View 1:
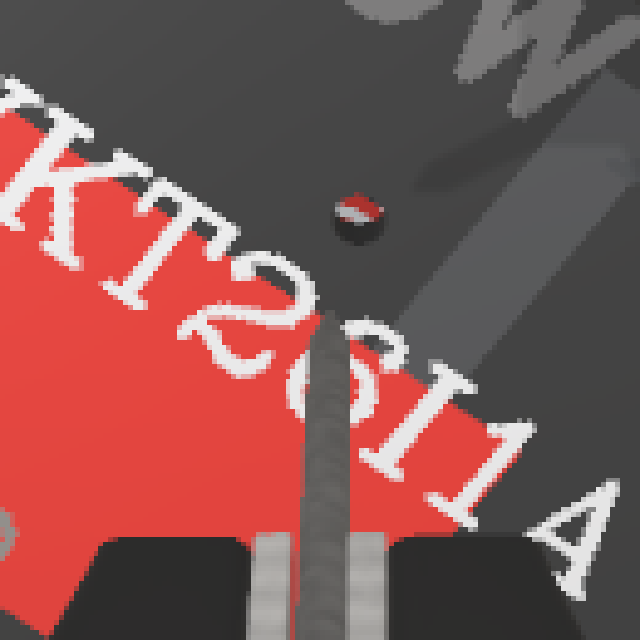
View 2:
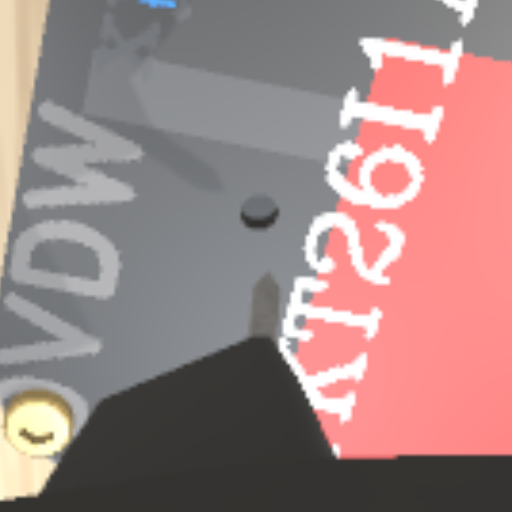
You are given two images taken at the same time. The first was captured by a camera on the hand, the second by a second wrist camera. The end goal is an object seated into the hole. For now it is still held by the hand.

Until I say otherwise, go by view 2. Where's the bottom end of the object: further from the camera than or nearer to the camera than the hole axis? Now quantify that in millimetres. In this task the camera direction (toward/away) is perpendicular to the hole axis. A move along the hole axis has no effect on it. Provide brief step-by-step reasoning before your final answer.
View 2: tip at [268, 273], hole at [259, 212]
View 1: tip at [330, 312], hole at [359, 220]
Let g be the gap along the axis, d the offset away from view 2's camera, and s the offset to the right in view 2
s ≈ 0.4 mm
In view 2 it looks 4.8 mm out along the axis: 0.4 g + 0.92 d = 4.8
In view 1 it looks 4.6 mm out along the axis: 0.52 g - 0.26 d + 0.81 s = 4.6
Solving: g = 8.9 mm, d = 1.3 mm
So: further, 1.3 mm
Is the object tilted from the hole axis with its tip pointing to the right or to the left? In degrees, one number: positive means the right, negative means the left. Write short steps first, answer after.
Tip at [268, 273]
10 mm back along its center line: [262, 336]
If it were straight, that would be at [273, 333]
The difference has a component of 11.4 px to the left
At about 13.91 px/mm, that's 11.4 / 13.91 = 0.8 mm
Its tail end leans asin(0.8 / 10) = 5° that way, so its tip points to the right
So: +5
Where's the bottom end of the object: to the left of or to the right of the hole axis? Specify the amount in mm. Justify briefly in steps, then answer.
Tip at [268, 273], hole at [259, 212]
Gap along the axis ≈ 8.8 mm
Pushed straight in, it lands at [264, 227]
Its miss has a component of 4.5 px to the right
Scale that way ≈ 12.21 px/mm
Offset = 4.5 / 12.21 = 0.4 mm
So: right, 0.4 mm
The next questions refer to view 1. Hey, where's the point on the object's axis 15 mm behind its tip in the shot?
[325, 486]
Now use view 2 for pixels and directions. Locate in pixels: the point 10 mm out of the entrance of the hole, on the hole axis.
[263, 264]
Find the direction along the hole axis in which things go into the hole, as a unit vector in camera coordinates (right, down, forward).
[0.03, -0.48, 0.88]
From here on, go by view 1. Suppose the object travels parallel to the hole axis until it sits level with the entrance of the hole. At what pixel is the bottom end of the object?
[334, 218]
